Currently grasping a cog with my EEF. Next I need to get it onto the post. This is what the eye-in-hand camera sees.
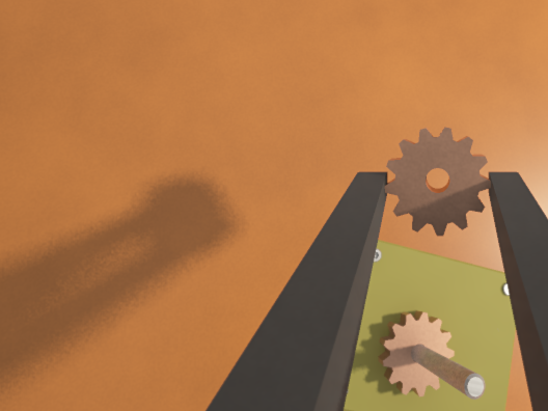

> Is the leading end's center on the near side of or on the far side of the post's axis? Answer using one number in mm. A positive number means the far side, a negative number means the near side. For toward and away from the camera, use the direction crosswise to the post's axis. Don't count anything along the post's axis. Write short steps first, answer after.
Leading end at (437, 176), post at (475, 386)
Gap along the axis ≈ 11.4 mm
Pushed straight on, it lands at (425, 183)
Its miss has a component of 57.4 px to the near side
Scale that way ≈ 3.83 px/mm
Offset = 57.4 / 3.83 = 15.0 mm
Answer: -15.0
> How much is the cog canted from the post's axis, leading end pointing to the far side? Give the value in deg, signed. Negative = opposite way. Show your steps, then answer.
Leading end at (437, 176)
10 mm back along its center line: (437, 180)
If it were straight, that would be at (449, 169)
The difference has a component of 10.9 px to the near side
At about 4.26 px/mm, that's 10.9 / 4.26 = 2.6 mm
Its rear end leans asin(2.6 / 10) = 15° that way, so its leading end points to the far side
Answer: 15
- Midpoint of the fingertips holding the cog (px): (437, 180)
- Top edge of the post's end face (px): (475, 376)
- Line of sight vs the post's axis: 22 degrees
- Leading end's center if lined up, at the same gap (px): (493, 397)
